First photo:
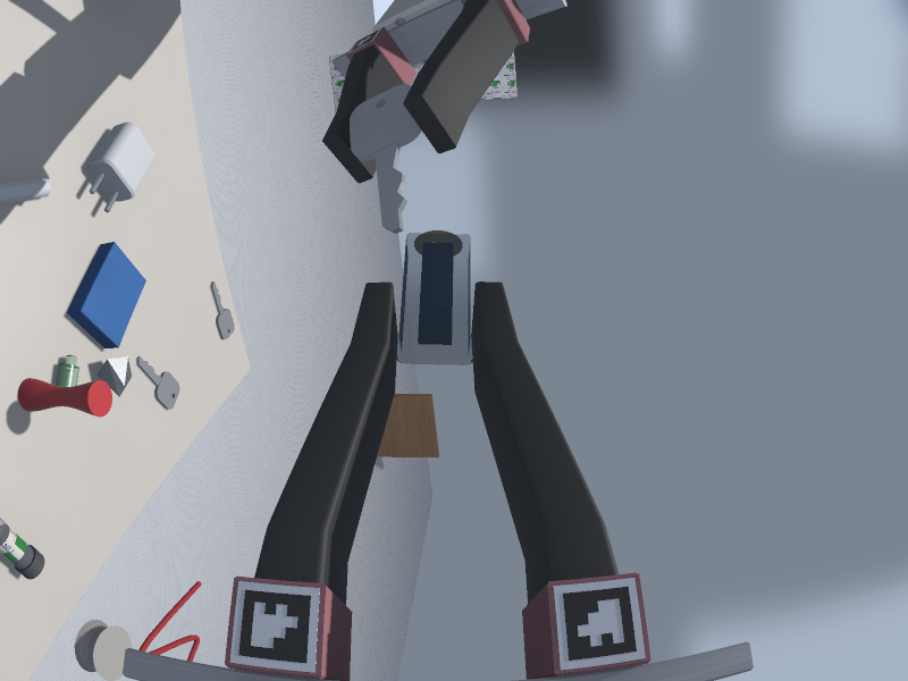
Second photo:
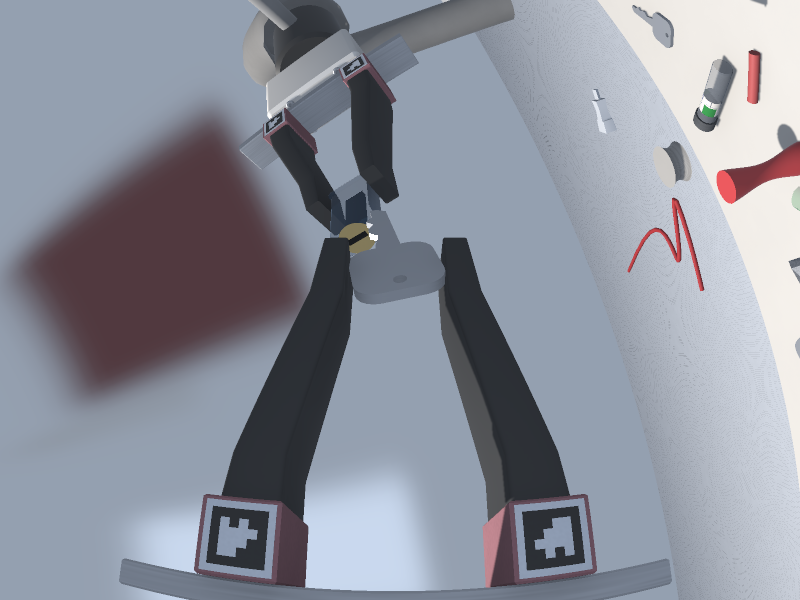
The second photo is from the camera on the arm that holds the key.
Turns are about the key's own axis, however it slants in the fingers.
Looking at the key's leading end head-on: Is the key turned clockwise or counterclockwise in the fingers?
Clockwise
